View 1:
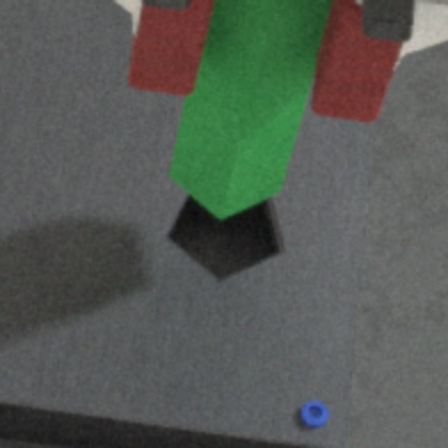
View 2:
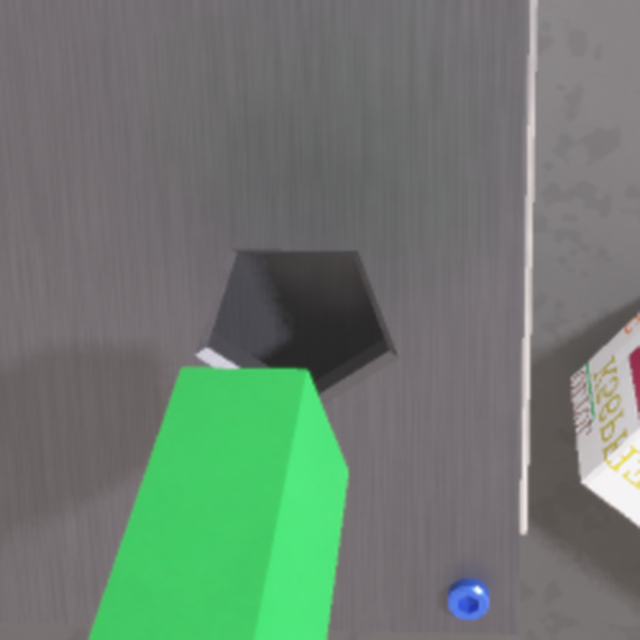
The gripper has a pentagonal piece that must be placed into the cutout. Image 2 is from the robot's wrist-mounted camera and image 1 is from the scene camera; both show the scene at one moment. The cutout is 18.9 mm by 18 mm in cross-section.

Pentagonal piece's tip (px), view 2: (247, 442)
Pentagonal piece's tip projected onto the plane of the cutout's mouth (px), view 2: (275, 328)

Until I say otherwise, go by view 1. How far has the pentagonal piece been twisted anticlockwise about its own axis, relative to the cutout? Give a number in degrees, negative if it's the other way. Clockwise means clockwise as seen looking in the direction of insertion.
0

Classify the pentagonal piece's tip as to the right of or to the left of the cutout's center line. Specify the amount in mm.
Left, 2.1 mm

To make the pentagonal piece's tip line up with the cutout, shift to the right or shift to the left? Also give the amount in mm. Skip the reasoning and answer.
Right, 2.1 mm
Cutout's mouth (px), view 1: (225, 224)
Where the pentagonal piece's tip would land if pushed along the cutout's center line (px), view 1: (212, 223)
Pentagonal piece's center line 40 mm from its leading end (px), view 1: (262, 24)
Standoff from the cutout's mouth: 17.0 mm
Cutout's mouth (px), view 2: (296, 328)
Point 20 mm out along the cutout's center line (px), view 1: (242, 160)
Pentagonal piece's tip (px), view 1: (226, 168)
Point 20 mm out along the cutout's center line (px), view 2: (266, 464)

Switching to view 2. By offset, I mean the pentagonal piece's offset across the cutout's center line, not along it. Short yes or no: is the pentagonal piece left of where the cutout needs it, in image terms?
Yes

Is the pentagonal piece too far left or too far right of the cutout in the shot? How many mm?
Left, 2.0 mm

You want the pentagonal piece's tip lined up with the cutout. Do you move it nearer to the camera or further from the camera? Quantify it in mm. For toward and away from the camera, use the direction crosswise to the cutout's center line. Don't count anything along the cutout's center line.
Nearer, 0.6 mm

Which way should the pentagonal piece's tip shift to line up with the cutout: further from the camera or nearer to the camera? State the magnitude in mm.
Nearer, 0.6 mm
